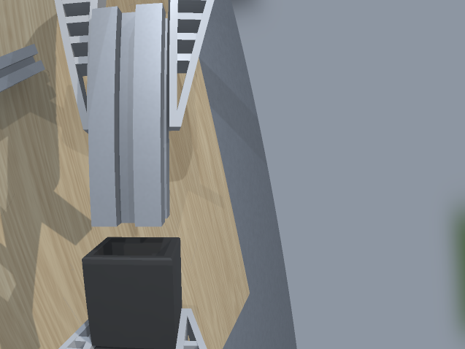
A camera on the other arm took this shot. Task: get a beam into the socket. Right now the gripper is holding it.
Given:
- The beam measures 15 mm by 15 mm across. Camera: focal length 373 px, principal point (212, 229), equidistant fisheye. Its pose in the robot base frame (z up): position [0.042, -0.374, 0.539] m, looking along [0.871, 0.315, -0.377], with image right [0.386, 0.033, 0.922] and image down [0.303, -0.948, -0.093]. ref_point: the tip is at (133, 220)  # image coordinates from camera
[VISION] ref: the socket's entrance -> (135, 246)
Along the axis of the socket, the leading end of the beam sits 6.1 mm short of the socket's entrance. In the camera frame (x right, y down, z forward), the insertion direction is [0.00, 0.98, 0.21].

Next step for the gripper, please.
It's lined up and straight, so guide it straight in.
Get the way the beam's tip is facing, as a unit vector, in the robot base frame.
[0.47, -0.87, -0.17]
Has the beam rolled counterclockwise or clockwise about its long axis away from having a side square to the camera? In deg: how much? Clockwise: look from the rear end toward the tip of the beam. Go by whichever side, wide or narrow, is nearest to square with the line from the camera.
clockwise, 12 deg
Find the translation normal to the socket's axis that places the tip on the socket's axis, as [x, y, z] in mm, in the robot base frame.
[0.1, 0.1, 0.1]
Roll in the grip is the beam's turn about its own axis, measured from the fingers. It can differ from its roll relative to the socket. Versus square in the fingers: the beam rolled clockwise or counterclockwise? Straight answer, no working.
clockwise
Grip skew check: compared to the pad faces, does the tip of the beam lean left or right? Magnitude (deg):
0 deg
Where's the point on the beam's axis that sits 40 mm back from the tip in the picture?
(132, 43)
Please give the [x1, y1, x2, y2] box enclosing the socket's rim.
[92, 238, 171, 255]
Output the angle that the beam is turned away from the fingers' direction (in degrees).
6 deg
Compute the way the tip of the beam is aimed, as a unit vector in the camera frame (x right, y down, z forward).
[0.00, 0.98, 0.20]
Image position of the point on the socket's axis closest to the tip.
(133, 220)
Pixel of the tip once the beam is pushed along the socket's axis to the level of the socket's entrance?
(134, 246)
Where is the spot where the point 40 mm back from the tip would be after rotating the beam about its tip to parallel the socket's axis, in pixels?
(132, 43)
